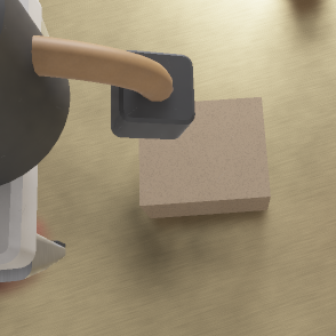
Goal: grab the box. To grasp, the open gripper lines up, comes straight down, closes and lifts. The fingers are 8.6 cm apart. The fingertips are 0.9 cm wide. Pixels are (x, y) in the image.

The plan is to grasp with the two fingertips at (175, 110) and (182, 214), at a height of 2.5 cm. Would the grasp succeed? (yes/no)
yes
